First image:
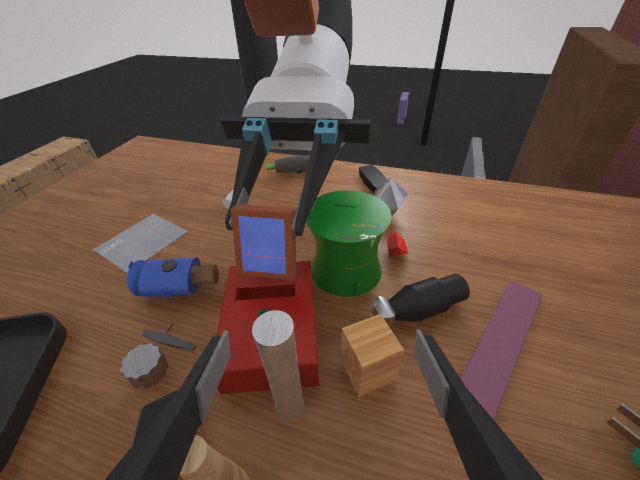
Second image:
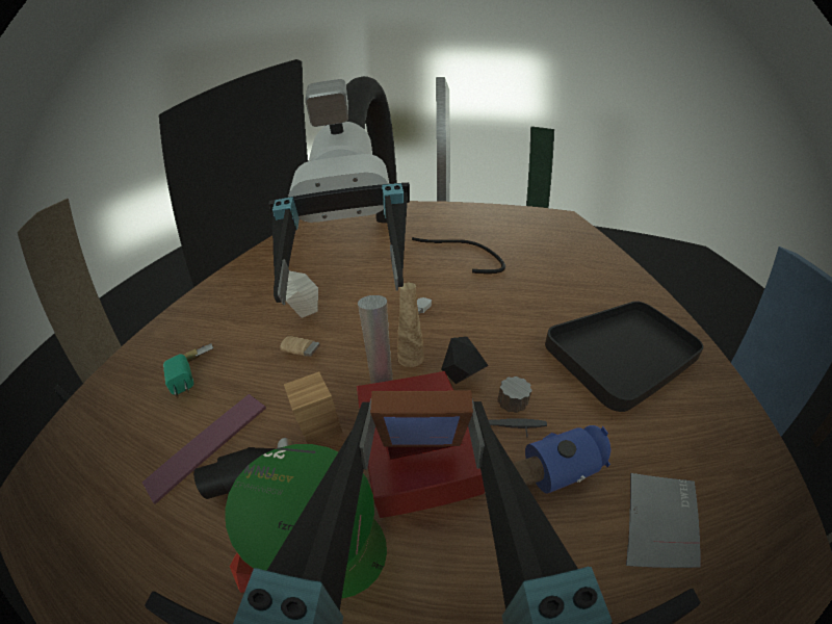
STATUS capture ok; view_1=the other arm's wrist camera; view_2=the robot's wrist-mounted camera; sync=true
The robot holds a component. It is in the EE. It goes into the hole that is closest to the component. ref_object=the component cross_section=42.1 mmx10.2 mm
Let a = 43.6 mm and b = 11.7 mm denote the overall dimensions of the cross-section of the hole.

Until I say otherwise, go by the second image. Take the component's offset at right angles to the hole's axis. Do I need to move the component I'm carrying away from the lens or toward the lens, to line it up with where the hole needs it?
I need to move it away from the lens.
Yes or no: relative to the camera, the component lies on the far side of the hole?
No
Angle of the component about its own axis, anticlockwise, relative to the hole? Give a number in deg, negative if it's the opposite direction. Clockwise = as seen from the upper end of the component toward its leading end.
-14
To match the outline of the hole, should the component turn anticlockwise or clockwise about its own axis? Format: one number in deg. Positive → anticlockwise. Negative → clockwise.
14
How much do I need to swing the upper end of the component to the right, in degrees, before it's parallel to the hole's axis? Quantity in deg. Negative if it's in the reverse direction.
0
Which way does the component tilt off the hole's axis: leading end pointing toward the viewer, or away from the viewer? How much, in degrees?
away, 18°
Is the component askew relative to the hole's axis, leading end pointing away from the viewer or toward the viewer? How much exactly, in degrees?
away, 18°
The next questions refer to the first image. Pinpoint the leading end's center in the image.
(266, 274)
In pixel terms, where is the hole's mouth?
(265, 291)
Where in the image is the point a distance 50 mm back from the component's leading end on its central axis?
(263, 210)
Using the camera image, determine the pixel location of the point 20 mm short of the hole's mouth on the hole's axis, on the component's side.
(261, 272)
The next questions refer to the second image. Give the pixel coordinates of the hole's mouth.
(424, 443)
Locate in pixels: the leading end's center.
(421, 438)
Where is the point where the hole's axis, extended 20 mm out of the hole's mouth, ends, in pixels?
(423, 423)
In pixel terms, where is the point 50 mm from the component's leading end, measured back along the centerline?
(421, 402)
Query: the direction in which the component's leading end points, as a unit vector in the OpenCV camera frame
[0.01, 0.65, 0.76]
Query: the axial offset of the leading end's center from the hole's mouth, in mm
12.6 mm
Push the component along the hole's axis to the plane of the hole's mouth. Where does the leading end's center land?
(422, 450)
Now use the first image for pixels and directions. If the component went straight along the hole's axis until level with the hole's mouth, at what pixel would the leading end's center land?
(269, 286)
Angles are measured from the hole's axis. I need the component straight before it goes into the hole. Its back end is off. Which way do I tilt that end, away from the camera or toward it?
Toward the camera.
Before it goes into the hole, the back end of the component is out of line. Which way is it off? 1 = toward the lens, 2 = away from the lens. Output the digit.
2
